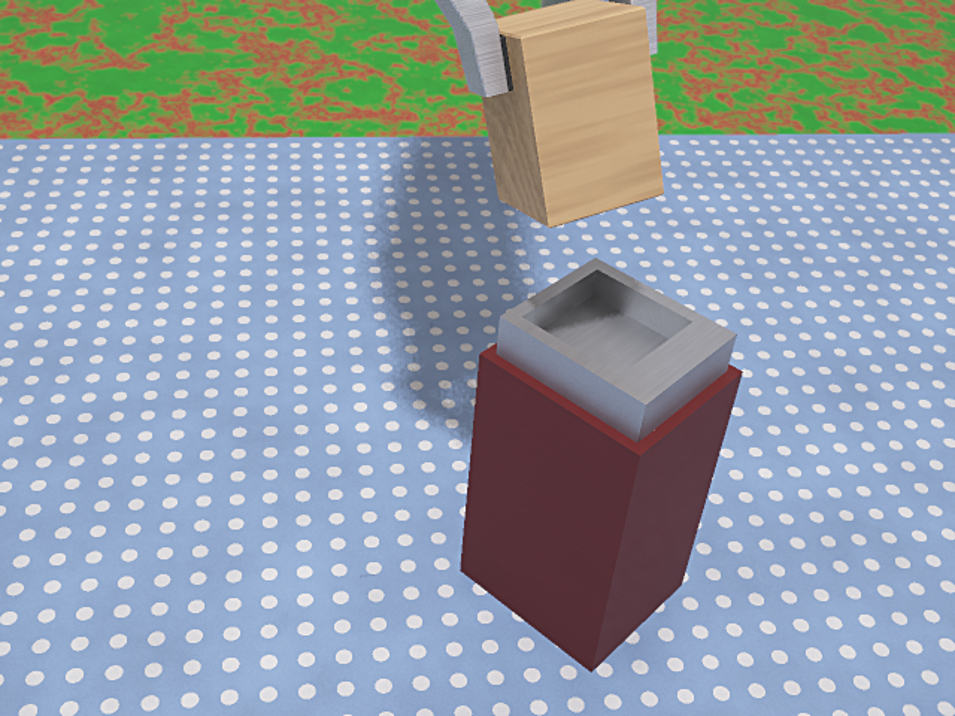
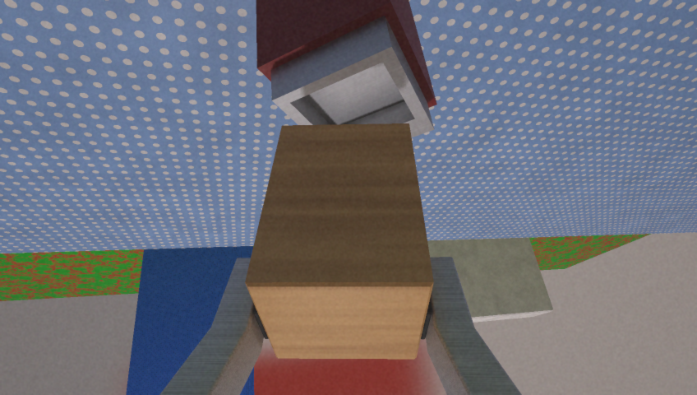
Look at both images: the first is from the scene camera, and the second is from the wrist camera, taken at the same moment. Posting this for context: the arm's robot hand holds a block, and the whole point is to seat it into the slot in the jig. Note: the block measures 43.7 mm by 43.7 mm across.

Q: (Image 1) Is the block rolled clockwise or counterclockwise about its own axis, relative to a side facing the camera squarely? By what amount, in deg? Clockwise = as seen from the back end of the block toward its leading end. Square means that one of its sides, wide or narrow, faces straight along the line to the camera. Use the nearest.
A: Counterclockwise, 24 degrees
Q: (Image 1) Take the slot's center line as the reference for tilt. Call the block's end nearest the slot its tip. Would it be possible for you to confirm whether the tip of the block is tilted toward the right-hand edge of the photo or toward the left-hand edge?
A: It is tilted toward the right-hand edge.
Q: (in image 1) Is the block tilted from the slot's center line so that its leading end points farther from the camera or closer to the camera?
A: Closer
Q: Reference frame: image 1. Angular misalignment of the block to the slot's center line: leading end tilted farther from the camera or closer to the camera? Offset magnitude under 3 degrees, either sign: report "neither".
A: Closer
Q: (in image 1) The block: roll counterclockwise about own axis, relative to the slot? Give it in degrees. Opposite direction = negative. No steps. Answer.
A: -25
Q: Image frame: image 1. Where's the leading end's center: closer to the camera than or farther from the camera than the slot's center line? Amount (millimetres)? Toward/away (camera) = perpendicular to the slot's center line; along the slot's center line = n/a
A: Farther, 11 mm
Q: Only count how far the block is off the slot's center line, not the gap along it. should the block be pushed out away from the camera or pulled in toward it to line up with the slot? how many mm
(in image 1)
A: pulled in toward the camera, 11 mm
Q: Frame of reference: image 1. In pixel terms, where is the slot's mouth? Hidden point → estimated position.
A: (607, 319)
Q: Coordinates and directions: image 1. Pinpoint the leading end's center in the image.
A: (578, 198)
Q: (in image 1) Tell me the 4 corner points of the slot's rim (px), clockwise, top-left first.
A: (521, 316), (597, 269), (692, 321), (619, 375)
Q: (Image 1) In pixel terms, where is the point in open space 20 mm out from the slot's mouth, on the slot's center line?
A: (615, 274)
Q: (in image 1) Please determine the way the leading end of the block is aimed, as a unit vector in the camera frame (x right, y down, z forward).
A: [0.17, 0.89, 0.42]
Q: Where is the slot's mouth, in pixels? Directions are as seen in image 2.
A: (356, 111)
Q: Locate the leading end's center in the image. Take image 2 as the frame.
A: (347, 170)
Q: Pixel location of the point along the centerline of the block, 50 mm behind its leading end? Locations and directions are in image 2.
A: (344, 285)
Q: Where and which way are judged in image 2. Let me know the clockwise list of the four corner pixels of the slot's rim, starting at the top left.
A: (289, 102), (382, 62), (415, 118), (336, 148)
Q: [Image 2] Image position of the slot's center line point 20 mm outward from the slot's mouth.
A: (361, 146)
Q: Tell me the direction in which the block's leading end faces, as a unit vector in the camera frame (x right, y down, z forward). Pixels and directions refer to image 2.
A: [0.02, -0.72, 0.70]
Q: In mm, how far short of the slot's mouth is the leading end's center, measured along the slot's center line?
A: 42 mm
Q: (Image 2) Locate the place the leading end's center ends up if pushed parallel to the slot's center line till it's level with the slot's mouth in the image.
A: (336, 85)
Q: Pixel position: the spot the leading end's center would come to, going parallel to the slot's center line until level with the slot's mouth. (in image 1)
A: (564, 294)
